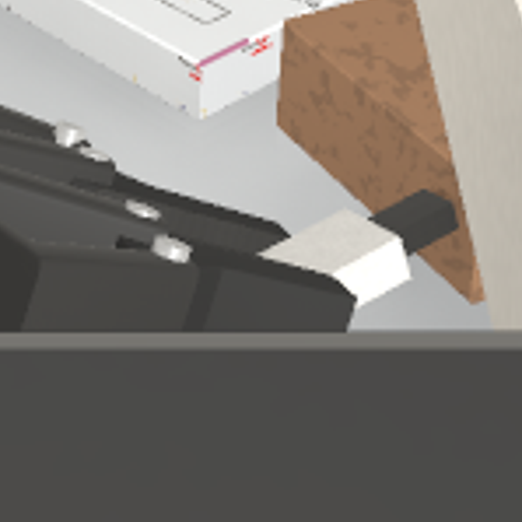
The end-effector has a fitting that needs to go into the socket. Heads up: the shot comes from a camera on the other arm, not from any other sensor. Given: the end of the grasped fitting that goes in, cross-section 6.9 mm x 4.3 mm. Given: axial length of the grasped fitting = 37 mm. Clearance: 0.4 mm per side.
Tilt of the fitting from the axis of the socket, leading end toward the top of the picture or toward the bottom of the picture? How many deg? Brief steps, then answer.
Leading end at (441, 207)
20 mm back along its center line: (329, 268)
If it were straight, that would be at (326, 245)
The difference has a component of 23.1 px toward the bottom of the picture
At about 7.31 px/mm, that's 23.1 / 7.31 = 3.2 mm
Its back end leans asin(3.2 / 20) = 9° that way, so its leading end points toward the top of the picture
=> 9° up
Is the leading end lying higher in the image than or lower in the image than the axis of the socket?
lower
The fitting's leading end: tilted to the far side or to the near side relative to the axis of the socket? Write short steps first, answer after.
If it were straight, the fitting would be seen about 58° from end-on
It's seen about 63° from end-on
Its back end leans 63 - 58 = 5° to the far side, so its leading end points to the near side
=> near side
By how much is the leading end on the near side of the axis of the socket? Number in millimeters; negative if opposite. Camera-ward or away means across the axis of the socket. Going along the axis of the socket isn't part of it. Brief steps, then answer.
Leading end at (441, 207), socket at (435, 198)
Gap along the axis ≈ 0.6 mm
Pushed straight in, it lands at (445, 206)
Its miss has a component of 6.3 px to the near side
Scale that way ≈ 3.75 px/mm
Offset = 6.3 / 3.75 = 1.7 mm
=> 1.7
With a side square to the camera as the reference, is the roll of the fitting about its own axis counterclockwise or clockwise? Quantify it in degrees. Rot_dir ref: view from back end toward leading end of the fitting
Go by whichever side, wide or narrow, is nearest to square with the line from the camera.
Can't tell exactly from this view: probably between 48° clockwise and 16° clockwise. A closer look or another angle would help.
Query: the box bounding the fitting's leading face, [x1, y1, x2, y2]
[424, 187, 460, 228]
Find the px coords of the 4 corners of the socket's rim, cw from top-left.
(420, 169), (454, 197), (450, 227), (417, 198)
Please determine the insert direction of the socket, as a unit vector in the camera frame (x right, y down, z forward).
[0.90, -0.20, 0.40]
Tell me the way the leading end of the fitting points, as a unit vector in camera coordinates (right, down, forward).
[0.86, -0.37, 0.34]
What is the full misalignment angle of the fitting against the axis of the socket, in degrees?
11
